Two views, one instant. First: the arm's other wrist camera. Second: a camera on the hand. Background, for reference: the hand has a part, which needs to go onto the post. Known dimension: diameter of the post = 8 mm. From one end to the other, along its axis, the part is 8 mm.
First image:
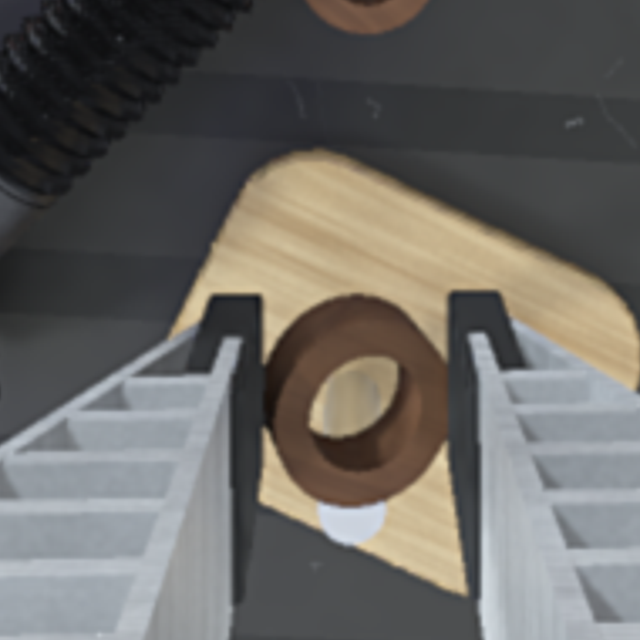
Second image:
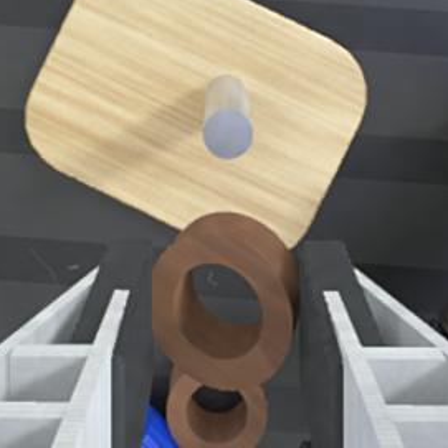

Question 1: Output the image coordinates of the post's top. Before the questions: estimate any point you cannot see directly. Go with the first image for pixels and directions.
[352, 510]
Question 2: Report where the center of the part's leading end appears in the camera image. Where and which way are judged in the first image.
[345, 381]
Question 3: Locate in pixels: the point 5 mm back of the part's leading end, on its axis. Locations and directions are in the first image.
[358, 401]
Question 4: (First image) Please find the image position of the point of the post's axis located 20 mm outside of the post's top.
[351, 620]
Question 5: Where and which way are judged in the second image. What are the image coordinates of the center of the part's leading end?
[233, 281]
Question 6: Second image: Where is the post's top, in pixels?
[228, 134]
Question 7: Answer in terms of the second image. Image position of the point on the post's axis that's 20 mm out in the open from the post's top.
[229, 182]
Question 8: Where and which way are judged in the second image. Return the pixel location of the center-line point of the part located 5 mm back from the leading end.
[223, 299]
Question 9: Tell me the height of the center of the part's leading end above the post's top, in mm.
7.7 mm
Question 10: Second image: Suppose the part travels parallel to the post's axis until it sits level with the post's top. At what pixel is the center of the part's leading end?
[232, 254]
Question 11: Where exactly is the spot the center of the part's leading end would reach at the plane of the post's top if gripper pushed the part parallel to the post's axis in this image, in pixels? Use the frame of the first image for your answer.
[346, 351]
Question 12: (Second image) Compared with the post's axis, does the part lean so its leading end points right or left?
right
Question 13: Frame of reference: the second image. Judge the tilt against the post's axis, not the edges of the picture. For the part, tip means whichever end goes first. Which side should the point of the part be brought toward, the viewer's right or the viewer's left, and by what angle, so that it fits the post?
The viewer's left, 17°
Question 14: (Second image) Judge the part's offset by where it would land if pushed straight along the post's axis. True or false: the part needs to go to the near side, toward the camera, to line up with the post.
True
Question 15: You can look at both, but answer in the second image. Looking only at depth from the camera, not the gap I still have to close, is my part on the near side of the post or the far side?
It's on the far side.
